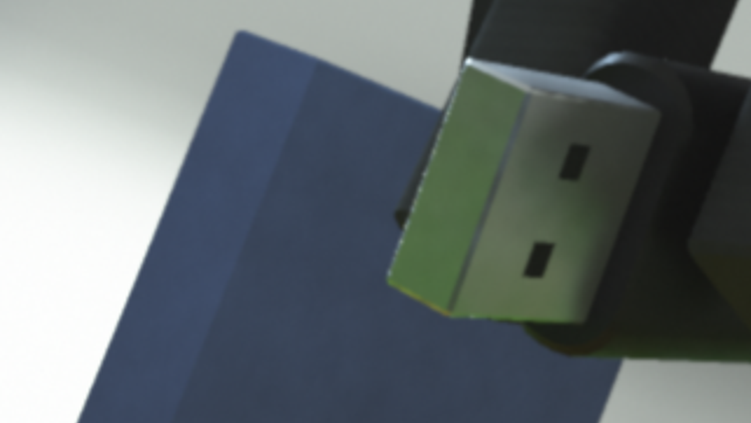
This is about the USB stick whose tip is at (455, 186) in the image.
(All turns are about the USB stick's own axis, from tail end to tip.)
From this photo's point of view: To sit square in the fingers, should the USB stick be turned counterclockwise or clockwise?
Counterclockwise

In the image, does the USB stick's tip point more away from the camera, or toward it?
Toward
